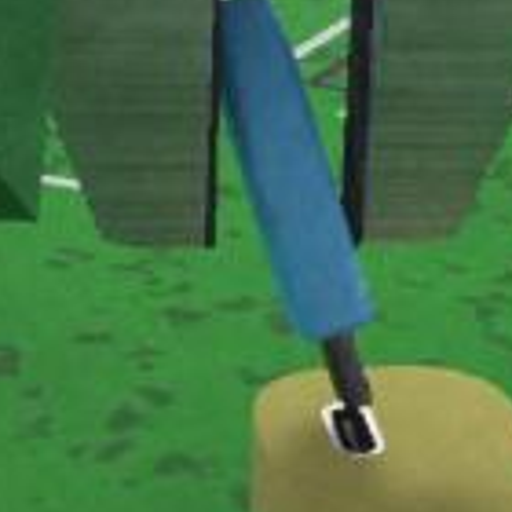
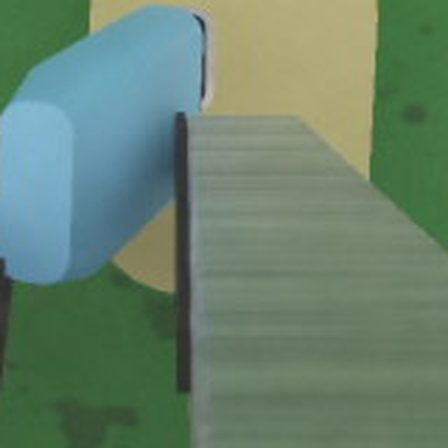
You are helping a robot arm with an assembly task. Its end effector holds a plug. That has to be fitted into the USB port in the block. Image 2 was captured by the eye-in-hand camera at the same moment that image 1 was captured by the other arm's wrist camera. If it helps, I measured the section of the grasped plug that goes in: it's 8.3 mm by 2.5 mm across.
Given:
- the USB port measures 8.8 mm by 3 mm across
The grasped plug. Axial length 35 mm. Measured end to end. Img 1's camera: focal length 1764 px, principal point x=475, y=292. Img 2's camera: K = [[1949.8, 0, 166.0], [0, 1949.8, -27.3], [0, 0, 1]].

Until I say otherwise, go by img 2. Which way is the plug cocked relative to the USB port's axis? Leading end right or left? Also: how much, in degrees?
right, 17°
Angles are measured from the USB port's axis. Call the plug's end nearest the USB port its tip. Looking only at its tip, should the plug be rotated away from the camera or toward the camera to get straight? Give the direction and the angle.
Toward the camera, 17°
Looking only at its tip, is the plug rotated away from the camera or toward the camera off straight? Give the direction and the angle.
Away from the camera, 17°
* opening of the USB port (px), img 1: x=353, y=429
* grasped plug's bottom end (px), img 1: x=355, y=399
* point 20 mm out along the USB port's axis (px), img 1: x=365, y=210
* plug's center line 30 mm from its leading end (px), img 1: x=249, y=59
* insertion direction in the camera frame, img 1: [-0.08, 0.92, 0.38]
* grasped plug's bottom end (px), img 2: x=188, y=79
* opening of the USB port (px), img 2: x=187, y=60
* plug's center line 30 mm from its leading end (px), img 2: x=60, y=173
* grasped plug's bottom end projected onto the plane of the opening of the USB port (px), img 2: x=187, y=61
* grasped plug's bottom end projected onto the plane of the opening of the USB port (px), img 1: x=353, y=430
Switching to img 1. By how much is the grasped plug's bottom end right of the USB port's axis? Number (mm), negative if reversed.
0.0
